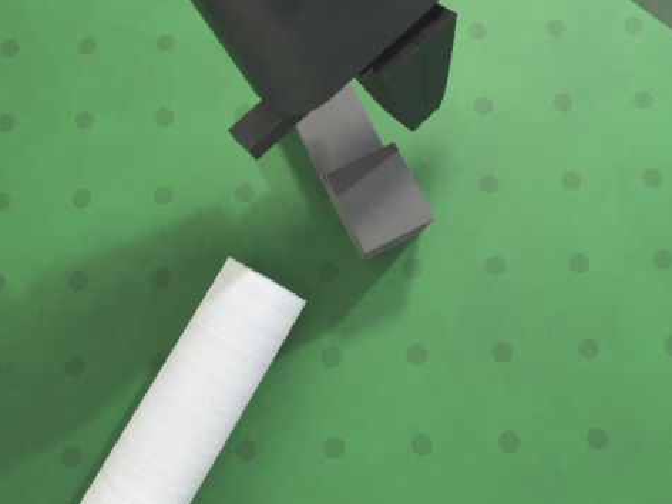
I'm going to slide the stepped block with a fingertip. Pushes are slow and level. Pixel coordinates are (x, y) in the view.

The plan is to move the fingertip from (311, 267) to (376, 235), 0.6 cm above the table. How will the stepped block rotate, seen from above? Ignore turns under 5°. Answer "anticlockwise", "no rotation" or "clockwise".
anticlockwise
